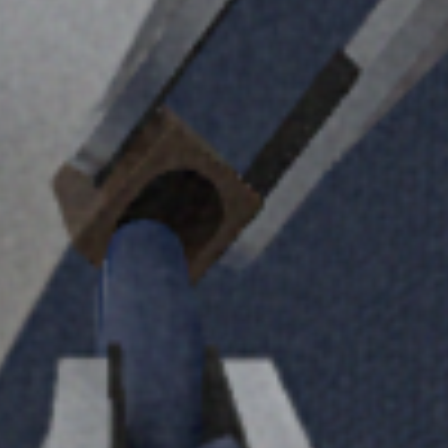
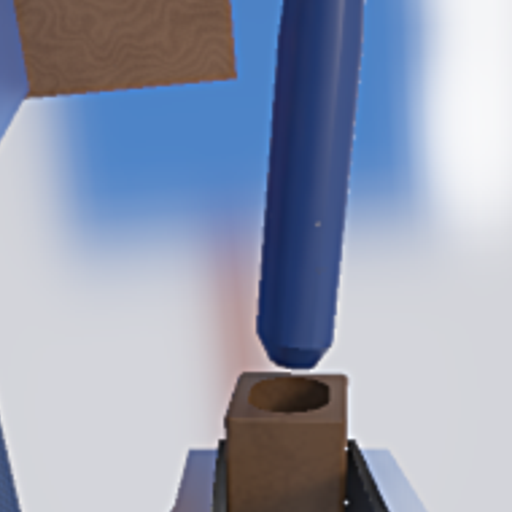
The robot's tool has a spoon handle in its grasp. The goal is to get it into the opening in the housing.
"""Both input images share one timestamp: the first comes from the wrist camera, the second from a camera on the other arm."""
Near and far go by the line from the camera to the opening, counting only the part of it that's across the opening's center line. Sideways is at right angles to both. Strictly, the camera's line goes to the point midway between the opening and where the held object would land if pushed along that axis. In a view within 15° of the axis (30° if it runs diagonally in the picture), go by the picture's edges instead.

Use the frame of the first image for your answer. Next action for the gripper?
Tilt the spoon handle's tail end 4° to the right and 3° away from the viewer, pivoting on its leading end. Turn it 25° clockwise, as seen from its tail end. Shift the spoon handle 6.0 mm to the right and 2.4 mm toward the viewer. Then slide it straight in.

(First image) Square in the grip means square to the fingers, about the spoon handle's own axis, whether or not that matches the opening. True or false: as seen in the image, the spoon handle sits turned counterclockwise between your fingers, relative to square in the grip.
False

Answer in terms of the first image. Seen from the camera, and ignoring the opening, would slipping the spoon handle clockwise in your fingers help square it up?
No

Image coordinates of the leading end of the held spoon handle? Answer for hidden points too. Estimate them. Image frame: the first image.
(139, 266)

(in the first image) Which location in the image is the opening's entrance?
(168, 224)

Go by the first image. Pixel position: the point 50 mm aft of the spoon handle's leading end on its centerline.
(152, 379)

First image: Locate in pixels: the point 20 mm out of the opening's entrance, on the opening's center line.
(190, 260)

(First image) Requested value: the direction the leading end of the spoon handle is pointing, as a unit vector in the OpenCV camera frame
[0.03, -0.23, 0.97]

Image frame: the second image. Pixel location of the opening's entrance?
(289, 394)

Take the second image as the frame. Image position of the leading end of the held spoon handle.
(291, 362)

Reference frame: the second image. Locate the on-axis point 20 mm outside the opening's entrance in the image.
(290, 256)

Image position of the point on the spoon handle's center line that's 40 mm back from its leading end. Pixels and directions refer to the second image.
(316, 83)

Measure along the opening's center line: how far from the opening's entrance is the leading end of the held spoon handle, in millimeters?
2.7 mm

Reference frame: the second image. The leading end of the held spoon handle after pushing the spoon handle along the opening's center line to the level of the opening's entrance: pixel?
(291, 380)

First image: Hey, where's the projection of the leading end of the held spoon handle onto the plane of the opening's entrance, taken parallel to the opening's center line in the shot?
(136, 261)
